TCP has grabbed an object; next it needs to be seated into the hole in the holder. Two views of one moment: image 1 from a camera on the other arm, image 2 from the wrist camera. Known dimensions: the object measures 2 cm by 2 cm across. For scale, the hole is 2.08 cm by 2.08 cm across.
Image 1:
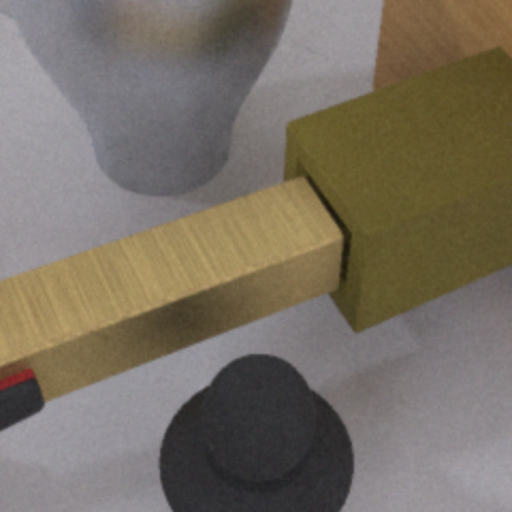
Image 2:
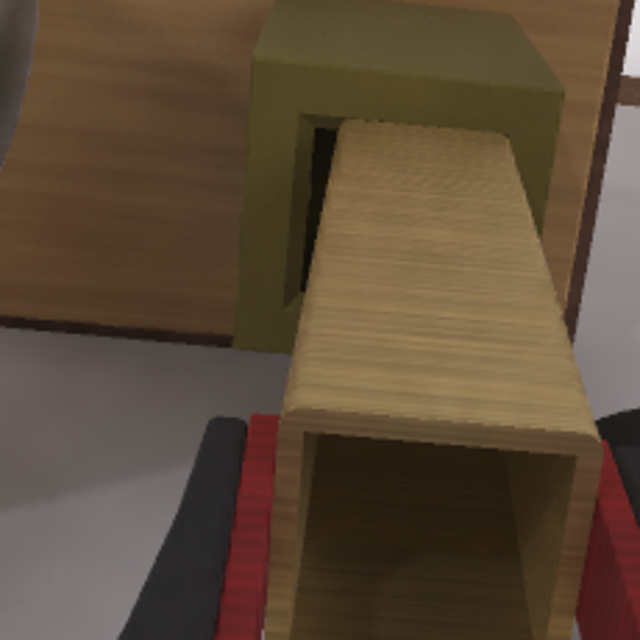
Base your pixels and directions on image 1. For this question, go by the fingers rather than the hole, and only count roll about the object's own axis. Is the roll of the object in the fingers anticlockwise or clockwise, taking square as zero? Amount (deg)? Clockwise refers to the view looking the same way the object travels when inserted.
0°

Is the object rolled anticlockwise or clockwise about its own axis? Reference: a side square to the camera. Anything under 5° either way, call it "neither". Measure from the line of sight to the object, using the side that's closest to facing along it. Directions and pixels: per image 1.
Anticlockwise

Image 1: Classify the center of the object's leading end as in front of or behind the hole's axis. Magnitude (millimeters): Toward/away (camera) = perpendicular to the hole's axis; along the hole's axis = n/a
In front, 3.8 mm

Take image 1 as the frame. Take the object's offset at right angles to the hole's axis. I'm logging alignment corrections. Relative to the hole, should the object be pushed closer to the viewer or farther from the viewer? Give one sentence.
It should be pushed farther from the viewer.

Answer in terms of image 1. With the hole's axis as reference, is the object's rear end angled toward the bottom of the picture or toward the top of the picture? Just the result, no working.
Up

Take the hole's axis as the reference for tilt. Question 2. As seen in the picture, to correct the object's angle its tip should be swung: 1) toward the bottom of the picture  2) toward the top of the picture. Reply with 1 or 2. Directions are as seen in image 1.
2

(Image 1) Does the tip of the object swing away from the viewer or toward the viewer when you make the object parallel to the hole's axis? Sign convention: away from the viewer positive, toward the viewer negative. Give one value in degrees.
+1

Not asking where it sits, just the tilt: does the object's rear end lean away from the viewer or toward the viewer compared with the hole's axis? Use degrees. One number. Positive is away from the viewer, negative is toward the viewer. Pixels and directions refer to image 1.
+1

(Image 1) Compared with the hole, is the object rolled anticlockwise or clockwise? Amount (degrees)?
Anticlockwise, 1°
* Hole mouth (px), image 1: [320, 229]
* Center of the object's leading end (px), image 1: [319, 232]
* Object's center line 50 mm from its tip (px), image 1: [109, 310]
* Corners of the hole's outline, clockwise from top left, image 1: [300, 169], [346, 233], [340, 289], [296, 226]
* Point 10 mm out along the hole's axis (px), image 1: [281, 245]
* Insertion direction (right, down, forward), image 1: [0.88, -0.32, 0.35]
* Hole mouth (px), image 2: [392, 225]
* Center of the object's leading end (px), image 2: [416, 209]
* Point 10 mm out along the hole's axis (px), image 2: [394, 251]
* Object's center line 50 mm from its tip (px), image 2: [421, 377]
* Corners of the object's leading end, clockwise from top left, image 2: [339, 118], [511, 134], [490, 296], [326, 281]
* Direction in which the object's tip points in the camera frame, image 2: [0.01, -0.41, 0.91]
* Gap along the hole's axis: 1.9 mm
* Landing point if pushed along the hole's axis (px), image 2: [416, 205]
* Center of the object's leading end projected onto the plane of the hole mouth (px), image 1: [326, 229]
